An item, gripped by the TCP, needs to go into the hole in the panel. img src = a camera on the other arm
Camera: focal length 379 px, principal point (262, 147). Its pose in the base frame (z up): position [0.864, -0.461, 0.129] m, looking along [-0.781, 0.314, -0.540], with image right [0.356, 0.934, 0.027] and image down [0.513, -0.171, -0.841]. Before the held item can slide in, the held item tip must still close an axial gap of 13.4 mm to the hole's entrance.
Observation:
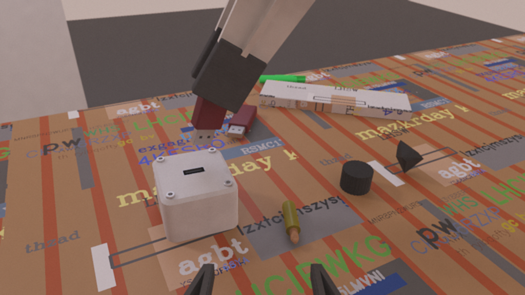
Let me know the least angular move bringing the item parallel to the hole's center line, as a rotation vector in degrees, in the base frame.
[17, -4, 0]
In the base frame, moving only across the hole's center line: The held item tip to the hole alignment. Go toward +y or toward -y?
-y
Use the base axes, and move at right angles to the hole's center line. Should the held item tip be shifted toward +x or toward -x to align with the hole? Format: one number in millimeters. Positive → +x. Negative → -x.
8.6
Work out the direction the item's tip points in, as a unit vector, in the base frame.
[-0.07, -0.29, -0.95]
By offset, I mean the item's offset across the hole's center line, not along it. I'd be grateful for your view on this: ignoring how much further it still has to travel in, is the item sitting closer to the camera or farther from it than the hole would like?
farther
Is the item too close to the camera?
No.
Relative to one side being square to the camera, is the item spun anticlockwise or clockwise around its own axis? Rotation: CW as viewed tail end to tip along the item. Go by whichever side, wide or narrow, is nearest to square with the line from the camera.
Anticlockwise
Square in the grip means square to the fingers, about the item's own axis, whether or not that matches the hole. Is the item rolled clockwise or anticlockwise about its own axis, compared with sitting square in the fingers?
Anticlockwise
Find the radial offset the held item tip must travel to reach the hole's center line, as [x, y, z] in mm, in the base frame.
[8.6, -7.1, 0.0]
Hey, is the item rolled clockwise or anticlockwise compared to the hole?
Anticlockwise
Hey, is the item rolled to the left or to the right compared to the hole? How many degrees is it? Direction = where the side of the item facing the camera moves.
Right, 11°
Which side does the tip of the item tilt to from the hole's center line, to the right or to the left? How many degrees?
Left, 17°
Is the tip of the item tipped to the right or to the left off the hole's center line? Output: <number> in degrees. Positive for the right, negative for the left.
-17
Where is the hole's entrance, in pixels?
(193, 171)
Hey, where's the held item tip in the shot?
(200, 142)
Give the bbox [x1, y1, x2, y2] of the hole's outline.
[182, 166, 205, 175]
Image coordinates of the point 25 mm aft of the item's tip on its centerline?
(211, 106)
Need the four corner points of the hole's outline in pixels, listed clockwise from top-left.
(182, 170), (203, 166), (205, 171), (184, 175)
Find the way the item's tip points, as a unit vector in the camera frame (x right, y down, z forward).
[-0.32, 0.82, 0.48]
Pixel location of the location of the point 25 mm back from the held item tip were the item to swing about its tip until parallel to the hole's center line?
(198, 105)
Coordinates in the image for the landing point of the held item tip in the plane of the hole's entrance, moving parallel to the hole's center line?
(202, 161)
